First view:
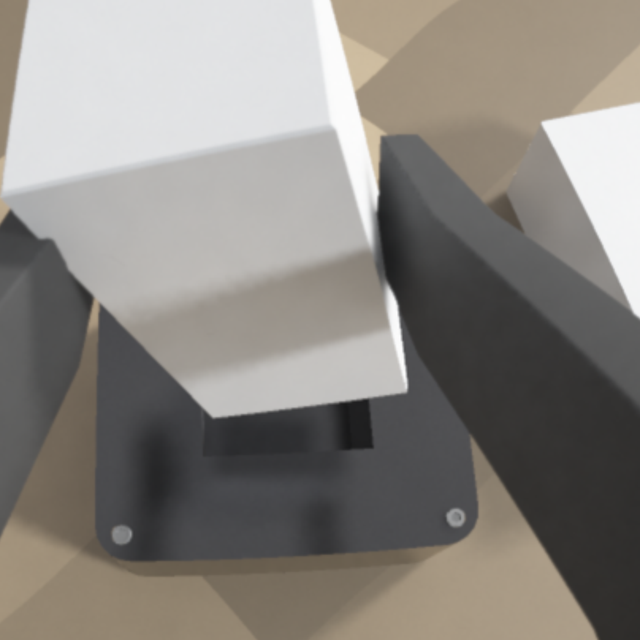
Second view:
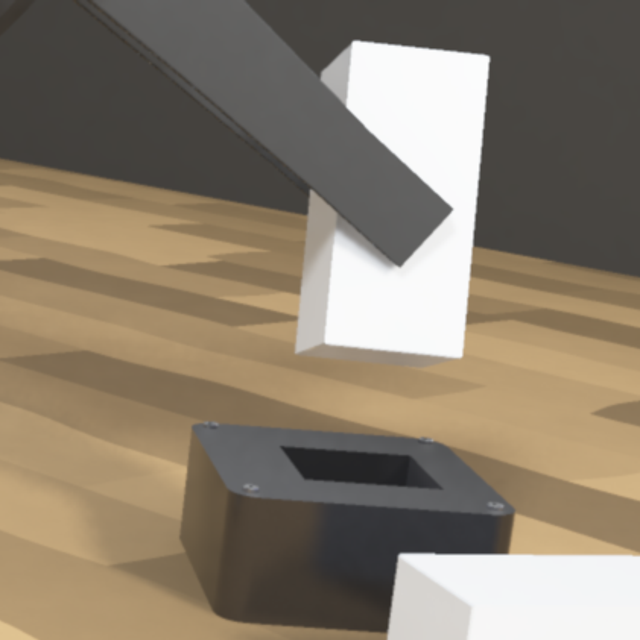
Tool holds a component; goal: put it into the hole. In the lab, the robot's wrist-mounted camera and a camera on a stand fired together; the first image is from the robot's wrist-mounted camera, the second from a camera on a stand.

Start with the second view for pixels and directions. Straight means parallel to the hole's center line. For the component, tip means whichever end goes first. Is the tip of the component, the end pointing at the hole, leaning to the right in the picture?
Yes
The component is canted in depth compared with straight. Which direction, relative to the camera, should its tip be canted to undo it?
Away from the camera
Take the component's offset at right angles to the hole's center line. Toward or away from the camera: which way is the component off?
Toward the camera
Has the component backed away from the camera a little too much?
No
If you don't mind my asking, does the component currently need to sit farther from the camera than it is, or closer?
farther
